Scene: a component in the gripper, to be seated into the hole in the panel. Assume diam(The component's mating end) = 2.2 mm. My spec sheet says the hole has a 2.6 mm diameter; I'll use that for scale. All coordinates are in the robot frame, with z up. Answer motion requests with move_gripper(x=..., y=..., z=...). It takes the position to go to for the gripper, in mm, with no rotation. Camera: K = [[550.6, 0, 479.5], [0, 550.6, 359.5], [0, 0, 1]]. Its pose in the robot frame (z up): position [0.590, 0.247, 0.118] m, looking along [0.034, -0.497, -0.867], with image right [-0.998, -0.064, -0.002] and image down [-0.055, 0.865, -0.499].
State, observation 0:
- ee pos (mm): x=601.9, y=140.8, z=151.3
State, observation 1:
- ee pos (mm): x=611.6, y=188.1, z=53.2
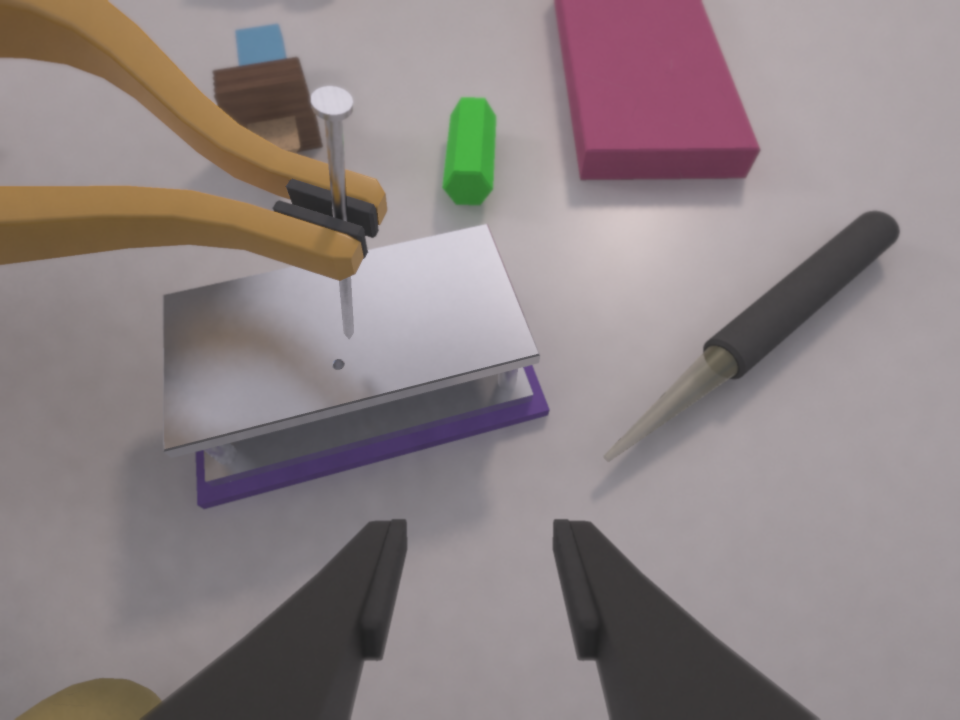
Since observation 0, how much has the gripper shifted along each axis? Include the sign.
x=9.7, y=47.3, z=-98.1
